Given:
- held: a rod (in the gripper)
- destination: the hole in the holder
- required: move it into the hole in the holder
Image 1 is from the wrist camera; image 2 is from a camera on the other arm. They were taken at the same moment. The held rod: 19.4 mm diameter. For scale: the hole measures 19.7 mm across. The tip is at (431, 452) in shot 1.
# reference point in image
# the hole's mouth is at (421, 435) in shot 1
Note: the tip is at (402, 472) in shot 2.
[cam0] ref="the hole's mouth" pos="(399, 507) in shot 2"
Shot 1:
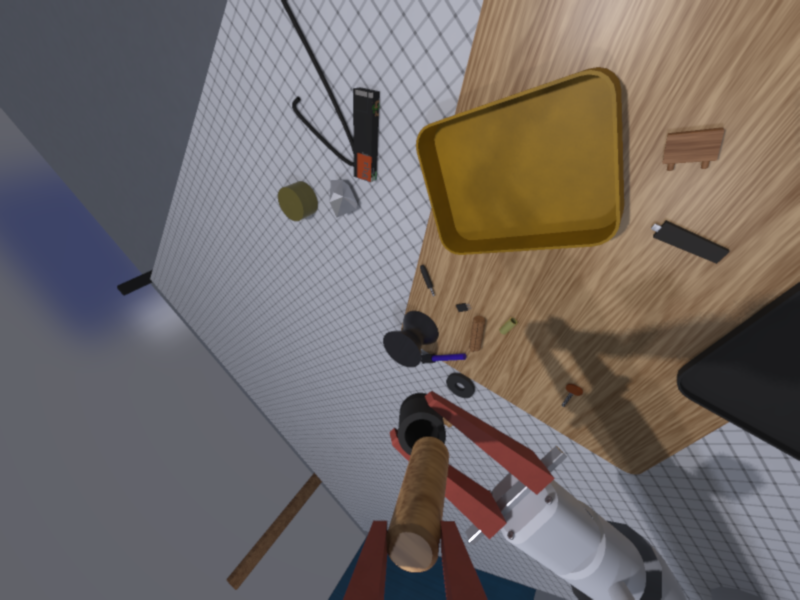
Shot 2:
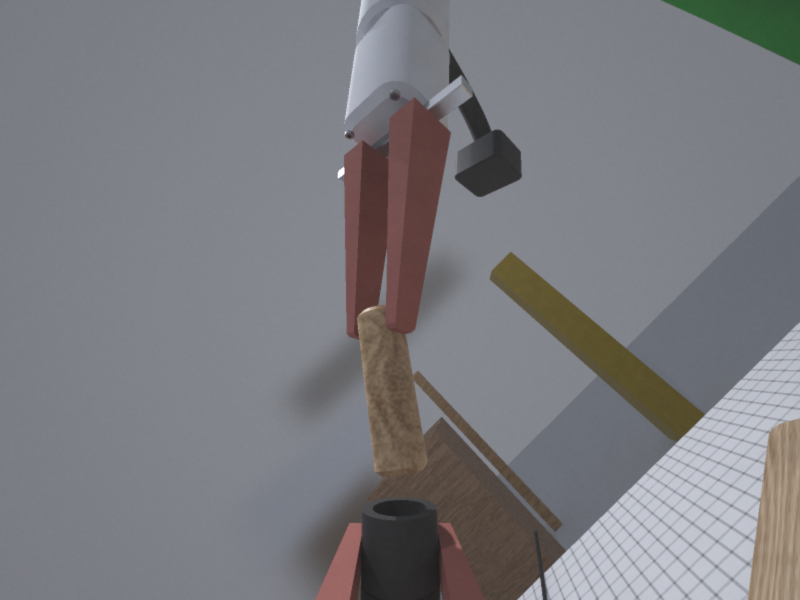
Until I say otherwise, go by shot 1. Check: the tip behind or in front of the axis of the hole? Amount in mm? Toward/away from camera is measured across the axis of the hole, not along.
behind, 2.9 mm

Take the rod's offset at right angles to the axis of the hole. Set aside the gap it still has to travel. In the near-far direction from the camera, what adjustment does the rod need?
Move it nearer the camera.

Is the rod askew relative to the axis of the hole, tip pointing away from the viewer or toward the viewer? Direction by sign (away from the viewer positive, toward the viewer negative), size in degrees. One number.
-1

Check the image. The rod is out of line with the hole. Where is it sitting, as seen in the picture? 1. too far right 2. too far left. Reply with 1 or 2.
1

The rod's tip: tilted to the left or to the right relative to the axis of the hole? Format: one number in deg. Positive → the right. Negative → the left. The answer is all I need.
10

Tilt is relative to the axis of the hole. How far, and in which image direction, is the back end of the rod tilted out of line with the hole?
10° to the left

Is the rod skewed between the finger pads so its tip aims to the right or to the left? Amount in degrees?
right, 10°
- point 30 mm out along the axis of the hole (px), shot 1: (423, 466)
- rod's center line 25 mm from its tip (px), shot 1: (424, 483)
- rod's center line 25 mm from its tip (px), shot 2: (392, 401)
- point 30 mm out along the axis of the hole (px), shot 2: (398, 420)
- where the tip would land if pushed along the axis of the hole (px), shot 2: (402, 511)
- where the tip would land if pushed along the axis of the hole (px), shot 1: (429, 440)
